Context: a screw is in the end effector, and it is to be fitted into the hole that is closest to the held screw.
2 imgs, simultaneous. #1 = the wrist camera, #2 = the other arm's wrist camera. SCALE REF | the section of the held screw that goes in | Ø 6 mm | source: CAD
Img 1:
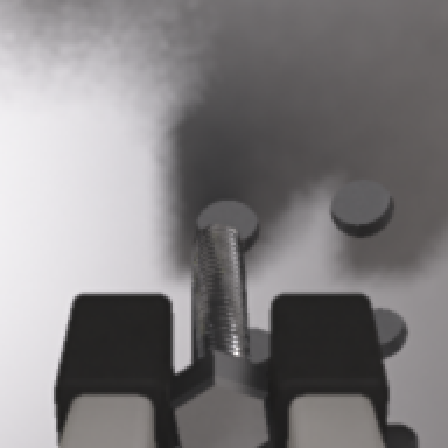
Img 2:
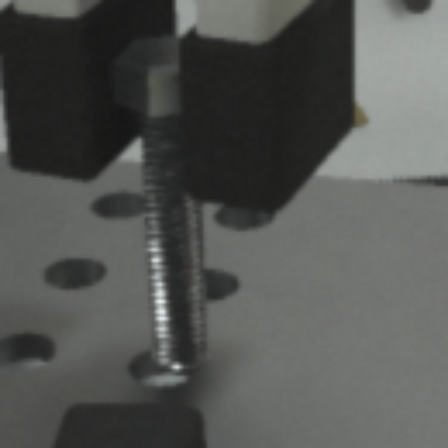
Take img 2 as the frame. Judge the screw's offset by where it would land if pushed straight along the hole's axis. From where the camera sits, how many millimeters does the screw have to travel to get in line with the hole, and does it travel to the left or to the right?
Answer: 1.8 mm, to the left
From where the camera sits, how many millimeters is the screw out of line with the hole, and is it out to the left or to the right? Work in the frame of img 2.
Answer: 1.8 mm, to the right
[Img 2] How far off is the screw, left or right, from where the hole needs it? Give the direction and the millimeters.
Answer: 1.8 mm right
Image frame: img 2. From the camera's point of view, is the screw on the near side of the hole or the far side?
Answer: The far side.
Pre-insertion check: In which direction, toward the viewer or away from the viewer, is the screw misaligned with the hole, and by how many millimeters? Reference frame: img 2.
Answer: Away from the viewer, 1.1 mm
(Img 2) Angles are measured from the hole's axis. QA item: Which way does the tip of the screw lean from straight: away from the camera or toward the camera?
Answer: The tip leans 3° toward the camera.
